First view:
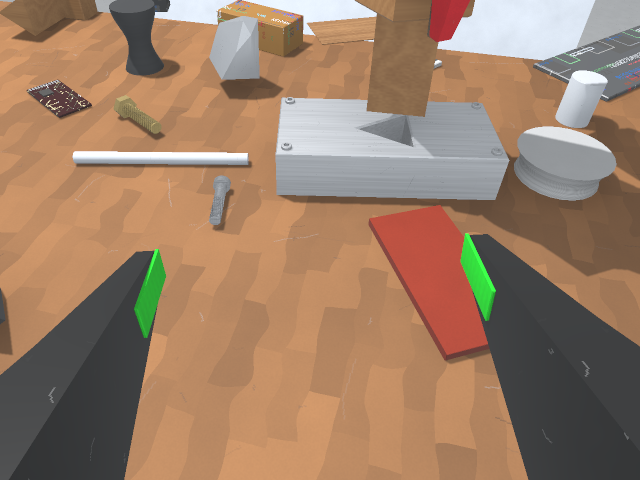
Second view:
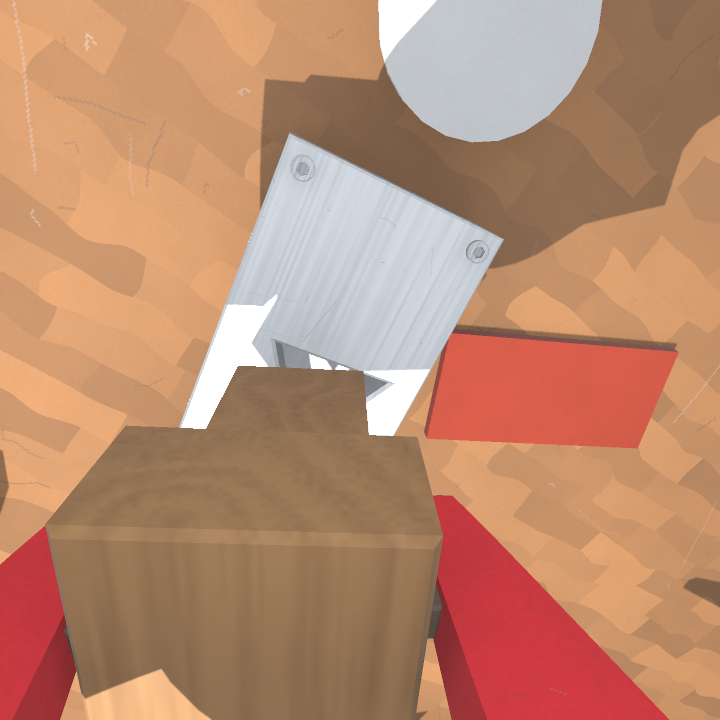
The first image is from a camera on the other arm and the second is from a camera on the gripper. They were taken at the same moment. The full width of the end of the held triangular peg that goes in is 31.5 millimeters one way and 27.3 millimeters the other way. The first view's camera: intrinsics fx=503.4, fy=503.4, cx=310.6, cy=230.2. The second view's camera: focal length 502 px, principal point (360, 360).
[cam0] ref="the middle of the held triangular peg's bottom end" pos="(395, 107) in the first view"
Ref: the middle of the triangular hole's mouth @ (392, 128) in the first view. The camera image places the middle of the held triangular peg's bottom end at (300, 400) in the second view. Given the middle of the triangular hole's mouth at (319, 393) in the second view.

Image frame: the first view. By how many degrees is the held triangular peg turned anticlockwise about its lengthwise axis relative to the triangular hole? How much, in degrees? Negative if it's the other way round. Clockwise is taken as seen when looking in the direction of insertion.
21
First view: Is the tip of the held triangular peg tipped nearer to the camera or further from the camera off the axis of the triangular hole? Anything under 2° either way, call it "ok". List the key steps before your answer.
If it were straight, the held triangular peg would be seen about 61° from end-on
It's seen about 67° from end-on
Its rear end leans 67 - 61 = 6° further from the camera, so its tip points nearer to the camera
Final answer: nearer
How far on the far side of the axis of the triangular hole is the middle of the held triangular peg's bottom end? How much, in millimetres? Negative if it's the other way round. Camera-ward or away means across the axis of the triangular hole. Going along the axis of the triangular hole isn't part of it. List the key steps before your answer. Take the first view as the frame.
The first view: tip at (395, 107), triangular hole at (392, 128)
The second view: tip at (300, 400), triangular hole at (319, 393)
Let g be the gap along the axis, d the offset away from the first view's camera, and s the offset to the right in the first view
s ≈ -0.1 mm
In the first view it looks 11.8 mm out along the axis: 0.85 g + 0.52 d = 11.8
In the second view it looks 1.2 mm out along the axis: 0.48 g - 0.55 d - 0.68 s = 1.2
Solving: g = 9.9 mm, d = 6.6 mm
Final answer: 6.6
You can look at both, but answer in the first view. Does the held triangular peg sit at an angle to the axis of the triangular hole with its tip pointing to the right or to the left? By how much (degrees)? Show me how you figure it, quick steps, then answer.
Tip at (395, 107)
50 mm back along its center line: (409, 12)
If it were straight, that would be at (410, 15)
The difference has a component of 1.1 px to the left
At about 2.05 px/mm, that's 1.1 / 2.05 = 0.5 mm
Its rear end leans asin(0.5 / 50) = 1° that way, so its tip points to the right
Final answer: 1° right
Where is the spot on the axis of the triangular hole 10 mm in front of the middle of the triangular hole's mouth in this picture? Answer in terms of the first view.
(395, 112)
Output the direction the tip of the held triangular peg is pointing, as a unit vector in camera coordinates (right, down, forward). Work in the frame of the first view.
[-0.03, 0.80, 0.61]
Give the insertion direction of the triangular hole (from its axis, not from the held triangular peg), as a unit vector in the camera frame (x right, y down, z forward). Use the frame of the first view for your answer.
[-0.02, 0.73, 0.69]
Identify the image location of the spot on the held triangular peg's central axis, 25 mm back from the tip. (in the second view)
(290, 453)
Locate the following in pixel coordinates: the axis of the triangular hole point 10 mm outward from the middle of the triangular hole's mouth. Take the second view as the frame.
(321, 412)
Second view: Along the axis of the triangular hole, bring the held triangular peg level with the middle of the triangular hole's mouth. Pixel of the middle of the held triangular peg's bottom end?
(299, 383)
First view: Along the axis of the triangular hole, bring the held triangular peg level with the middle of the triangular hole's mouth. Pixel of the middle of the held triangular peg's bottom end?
(393, 122)
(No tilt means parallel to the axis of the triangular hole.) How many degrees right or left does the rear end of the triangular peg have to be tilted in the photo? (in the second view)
5° right.
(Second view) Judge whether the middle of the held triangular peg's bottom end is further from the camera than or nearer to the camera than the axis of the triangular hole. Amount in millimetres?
3.9 mm nearer
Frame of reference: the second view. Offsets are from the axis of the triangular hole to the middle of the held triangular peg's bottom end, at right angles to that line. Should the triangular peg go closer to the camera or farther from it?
Farther
